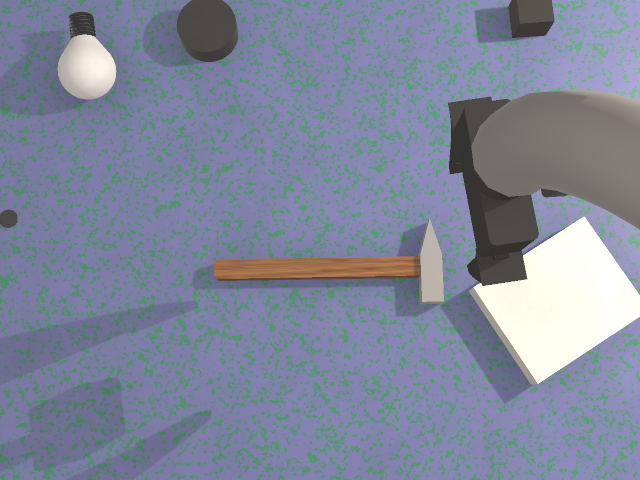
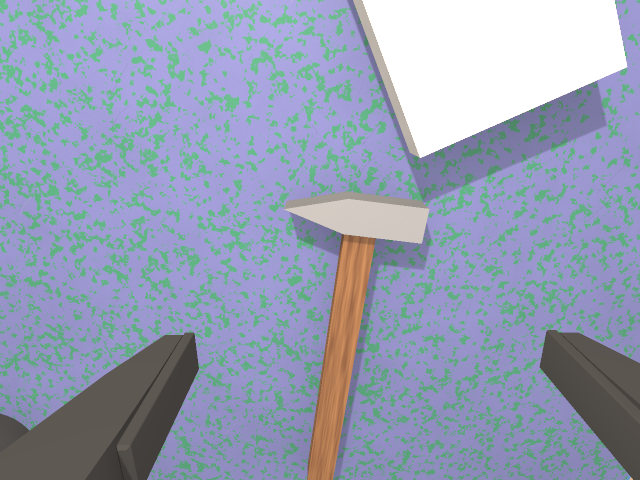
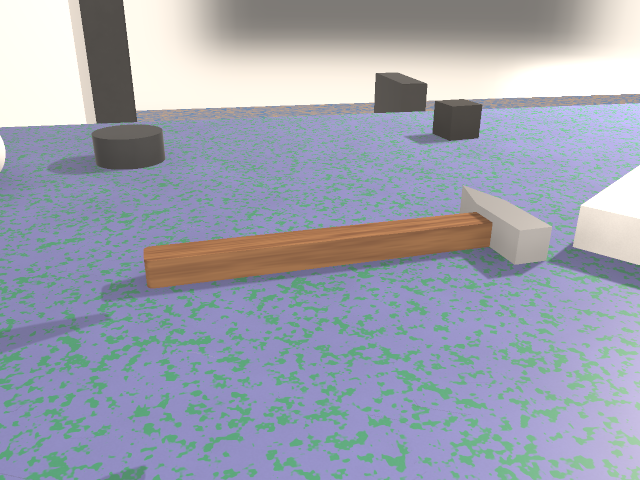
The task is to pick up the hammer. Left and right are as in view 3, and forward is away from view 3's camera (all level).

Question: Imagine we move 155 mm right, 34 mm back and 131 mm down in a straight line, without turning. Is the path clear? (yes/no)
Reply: yes
